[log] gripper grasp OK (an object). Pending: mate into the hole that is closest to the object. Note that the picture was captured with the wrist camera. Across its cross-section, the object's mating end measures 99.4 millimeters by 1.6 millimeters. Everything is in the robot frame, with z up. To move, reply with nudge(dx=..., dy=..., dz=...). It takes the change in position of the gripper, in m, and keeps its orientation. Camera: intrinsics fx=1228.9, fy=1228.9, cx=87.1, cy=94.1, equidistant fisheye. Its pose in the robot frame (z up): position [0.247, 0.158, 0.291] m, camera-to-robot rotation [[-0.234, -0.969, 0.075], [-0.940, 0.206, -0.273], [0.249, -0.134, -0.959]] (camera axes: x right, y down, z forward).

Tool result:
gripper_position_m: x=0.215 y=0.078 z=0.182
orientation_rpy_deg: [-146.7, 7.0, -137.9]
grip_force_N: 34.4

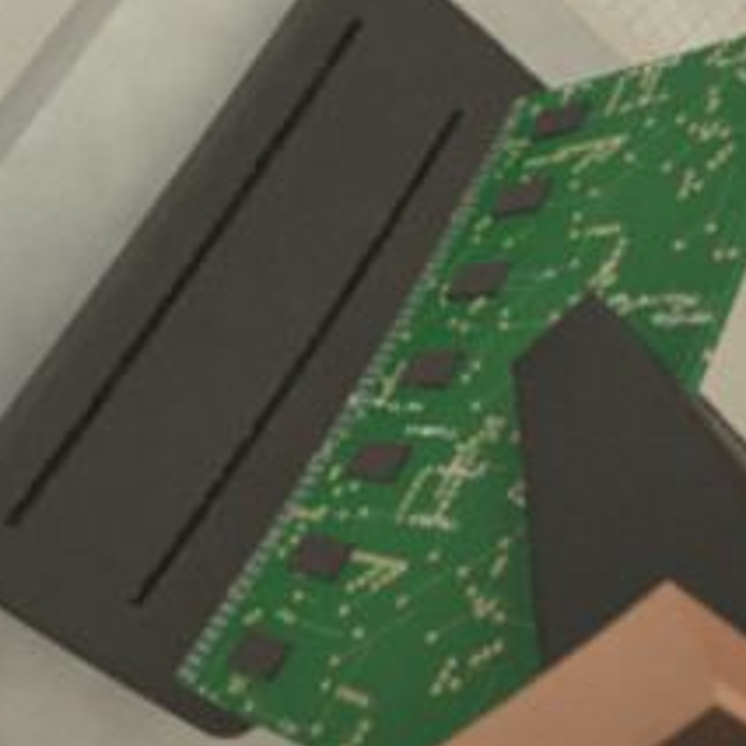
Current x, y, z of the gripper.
x=0.215 y=0.078 z=0.182
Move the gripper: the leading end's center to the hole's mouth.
nudge(dx=0.000, dy=-0.005, dz=-0.030)
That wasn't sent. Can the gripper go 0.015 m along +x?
nudge(dx=0.015, dy=0.000, dz=0.000)
